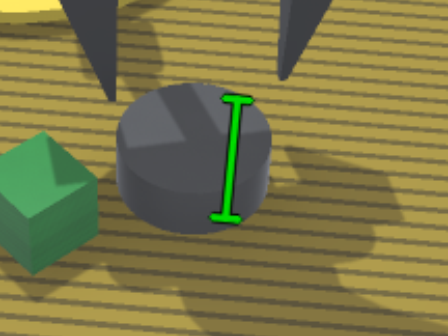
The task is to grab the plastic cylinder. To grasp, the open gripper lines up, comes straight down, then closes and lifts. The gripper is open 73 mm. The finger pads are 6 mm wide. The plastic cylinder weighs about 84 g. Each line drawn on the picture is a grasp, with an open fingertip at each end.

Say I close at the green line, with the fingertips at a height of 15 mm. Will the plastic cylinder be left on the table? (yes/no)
no
